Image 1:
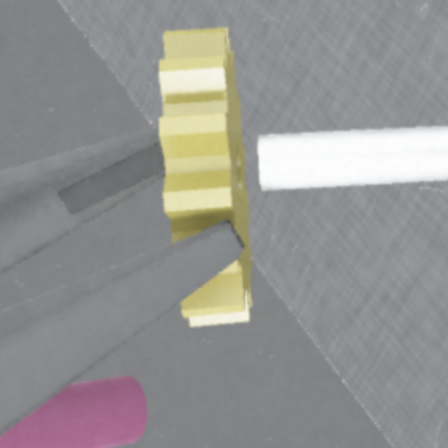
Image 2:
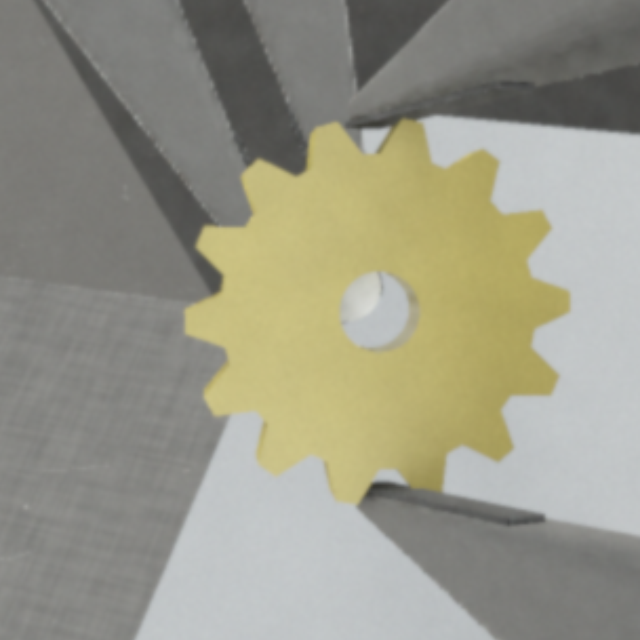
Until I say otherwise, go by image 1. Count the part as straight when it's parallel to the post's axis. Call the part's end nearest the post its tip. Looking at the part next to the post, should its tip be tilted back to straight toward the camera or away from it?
Its tip should be tilted back away from the camera.
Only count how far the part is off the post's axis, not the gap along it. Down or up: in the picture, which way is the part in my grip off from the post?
down
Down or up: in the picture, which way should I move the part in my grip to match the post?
up
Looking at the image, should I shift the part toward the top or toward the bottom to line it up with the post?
Shift it toward the top of the image.
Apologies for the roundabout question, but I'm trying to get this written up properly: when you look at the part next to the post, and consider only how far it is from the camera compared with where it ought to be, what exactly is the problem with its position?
It's too far from the camera
